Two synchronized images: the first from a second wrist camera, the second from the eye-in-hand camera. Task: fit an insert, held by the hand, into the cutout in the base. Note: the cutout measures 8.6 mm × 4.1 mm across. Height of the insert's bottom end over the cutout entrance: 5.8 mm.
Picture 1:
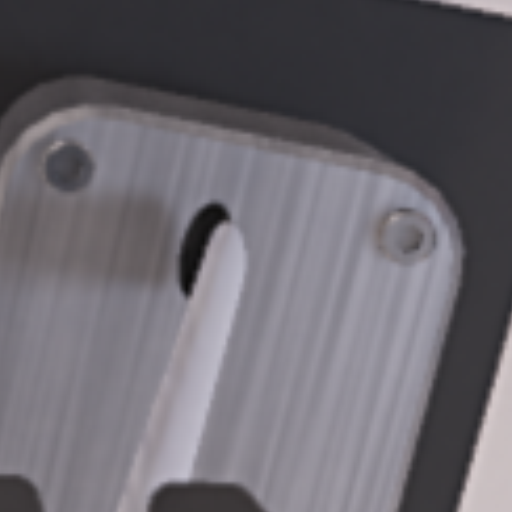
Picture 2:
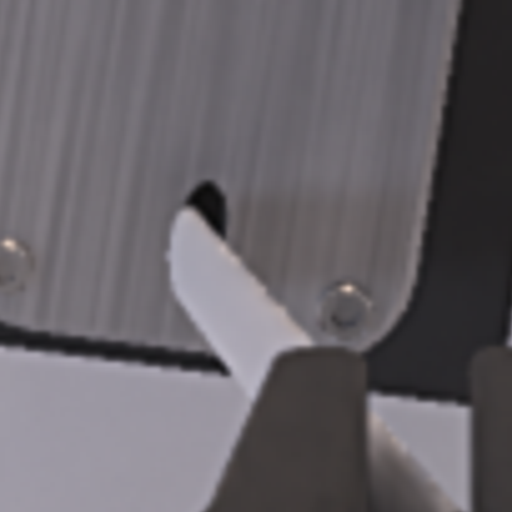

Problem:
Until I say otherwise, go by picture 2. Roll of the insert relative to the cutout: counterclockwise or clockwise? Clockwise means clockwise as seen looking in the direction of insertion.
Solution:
counterclockwise
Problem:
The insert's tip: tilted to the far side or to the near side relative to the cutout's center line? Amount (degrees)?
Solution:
9° to the far side
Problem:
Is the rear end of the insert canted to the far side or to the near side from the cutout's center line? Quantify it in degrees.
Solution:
9° to the near side
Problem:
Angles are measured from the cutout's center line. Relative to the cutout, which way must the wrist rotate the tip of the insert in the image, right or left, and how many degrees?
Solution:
Right, 11 degrees
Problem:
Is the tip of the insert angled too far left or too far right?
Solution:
Too far left
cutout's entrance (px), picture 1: (205, 252)
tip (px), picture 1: (224, 267)
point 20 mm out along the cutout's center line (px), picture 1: (237, 298)
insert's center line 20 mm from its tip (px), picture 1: (199, 351)
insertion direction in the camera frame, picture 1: [0.09, -0.19, 0.98]
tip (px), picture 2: (188, 257)
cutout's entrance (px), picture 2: (201, 232)
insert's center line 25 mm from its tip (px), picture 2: (252, 336)
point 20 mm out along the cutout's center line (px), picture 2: (196, 331)
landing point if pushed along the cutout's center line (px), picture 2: (190, 230)
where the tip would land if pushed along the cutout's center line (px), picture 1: (216, 254)
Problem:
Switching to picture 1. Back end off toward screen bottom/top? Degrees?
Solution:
Toward screen bottom, 7°
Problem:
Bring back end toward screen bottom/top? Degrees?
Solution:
Toward screen top, 7°
